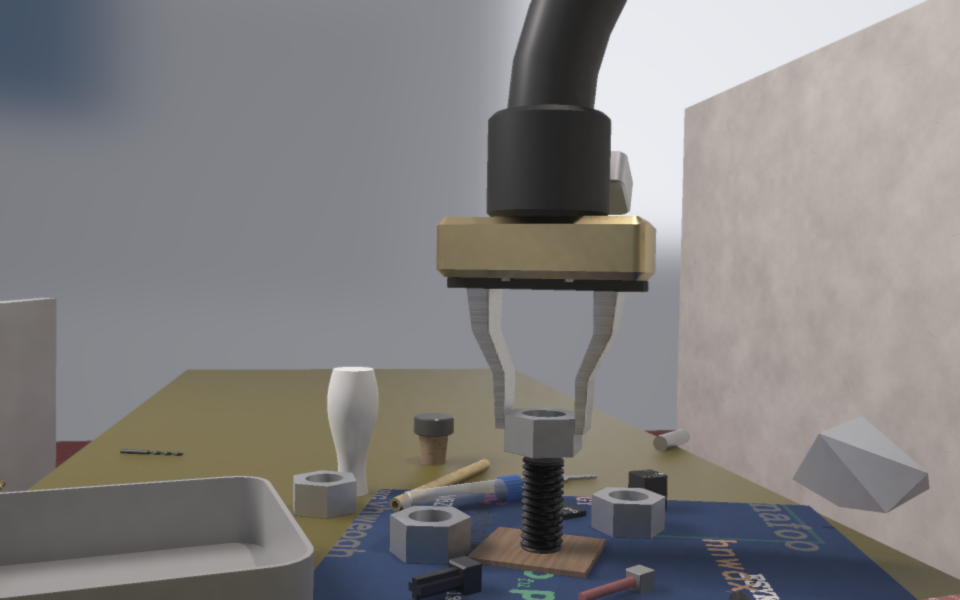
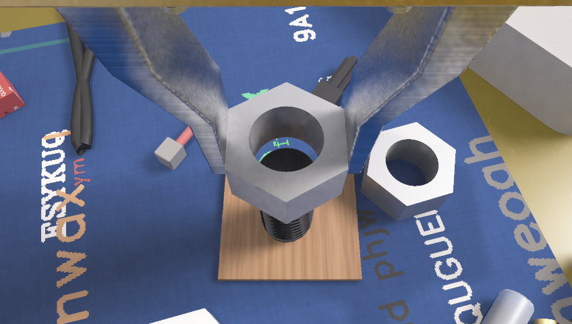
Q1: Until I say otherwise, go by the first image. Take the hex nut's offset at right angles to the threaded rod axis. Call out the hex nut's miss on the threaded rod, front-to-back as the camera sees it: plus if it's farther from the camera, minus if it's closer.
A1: -1.0 mm
